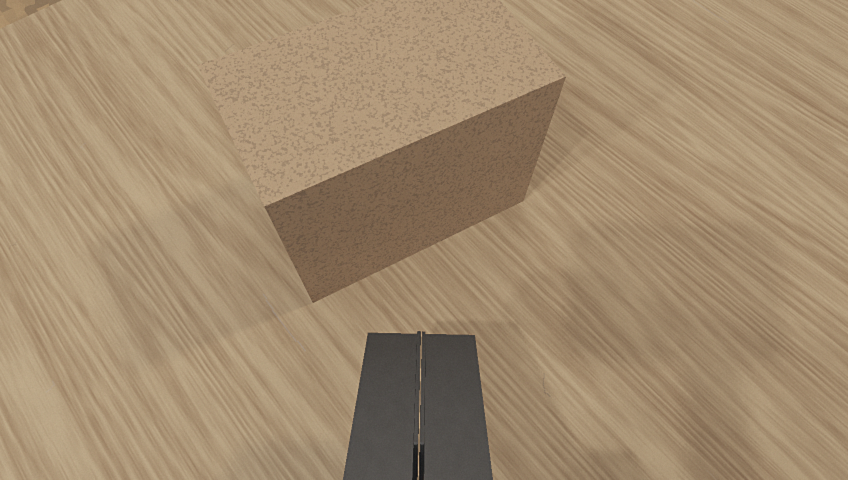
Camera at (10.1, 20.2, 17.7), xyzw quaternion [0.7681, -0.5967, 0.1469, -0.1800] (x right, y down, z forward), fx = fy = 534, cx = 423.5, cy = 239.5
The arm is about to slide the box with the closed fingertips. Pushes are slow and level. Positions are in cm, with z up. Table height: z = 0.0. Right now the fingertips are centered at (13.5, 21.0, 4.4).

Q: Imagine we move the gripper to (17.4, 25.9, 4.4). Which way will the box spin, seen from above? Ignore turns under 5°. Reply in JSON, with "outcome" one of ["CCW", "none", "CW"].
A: {"outcome": "CW"}

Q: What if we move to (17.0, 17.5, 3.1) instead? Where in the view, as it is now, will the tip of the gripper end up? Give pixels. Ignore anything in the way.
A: (563, 280)

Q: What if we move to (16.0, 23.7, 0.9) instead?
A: (360, 290)

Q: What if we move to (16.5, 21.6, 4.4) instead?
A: (425, 246)
